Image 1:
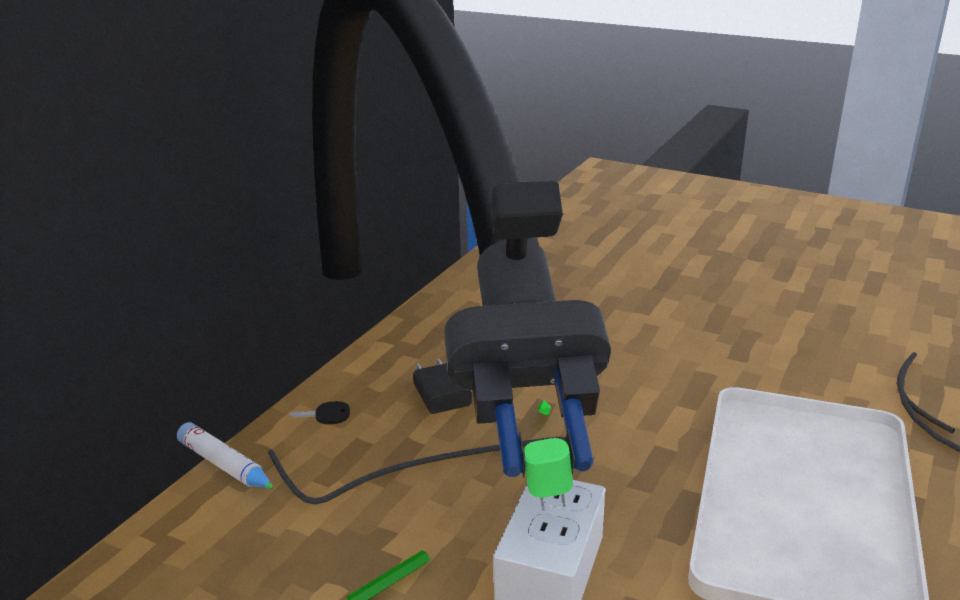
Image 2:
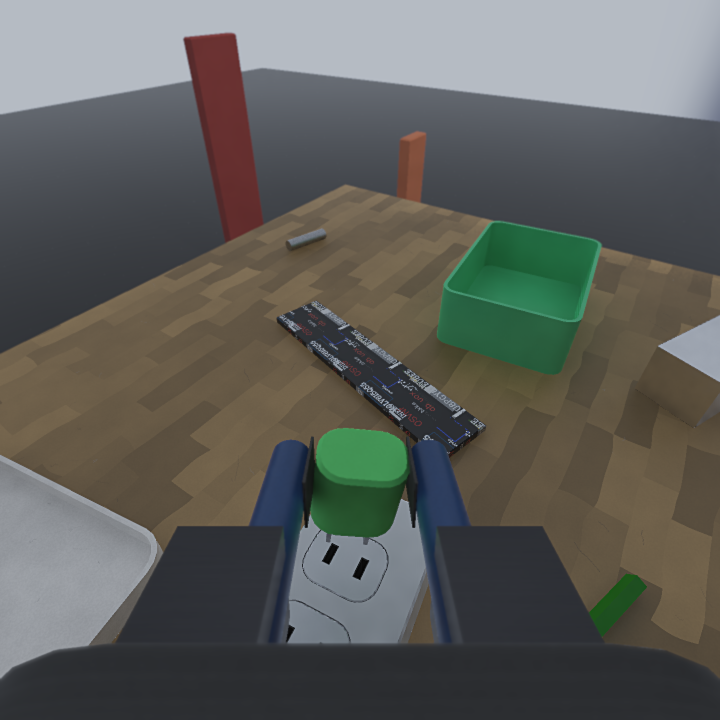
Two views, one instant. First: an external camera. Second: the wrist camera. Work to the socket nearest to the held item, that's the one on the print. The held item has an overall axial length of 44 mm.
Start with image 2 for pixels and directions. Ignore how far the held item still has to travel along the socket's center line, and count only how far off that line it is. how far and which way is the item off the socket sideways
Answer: 0.8 mm right

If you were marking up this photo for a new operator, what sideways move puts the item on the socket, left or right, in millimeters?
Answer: Left, 0.8 mm

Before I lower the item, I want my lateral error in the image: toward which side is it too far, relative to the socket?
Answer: The right.

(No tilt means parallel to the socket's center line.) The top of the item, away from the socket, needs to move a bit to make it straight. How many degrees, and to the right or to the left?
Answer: 8° to the left

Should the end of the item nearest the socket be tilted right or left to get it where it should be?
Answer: right

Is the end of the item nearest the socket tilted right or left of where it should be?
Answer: left

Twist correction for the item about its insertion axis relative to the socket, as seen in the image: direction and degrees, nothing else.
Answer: clockwise 26°
